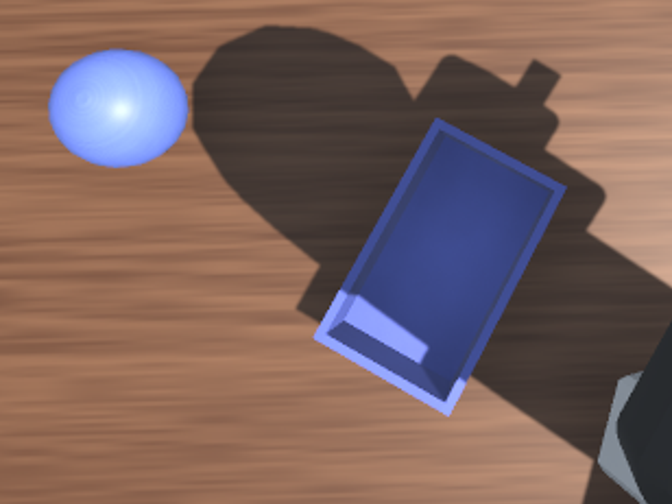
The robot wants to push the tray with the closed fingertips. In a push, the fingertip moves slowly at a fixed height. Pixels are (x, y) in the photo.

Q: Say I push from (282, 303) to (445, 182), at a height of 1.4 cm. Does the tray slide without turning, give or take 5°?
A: No
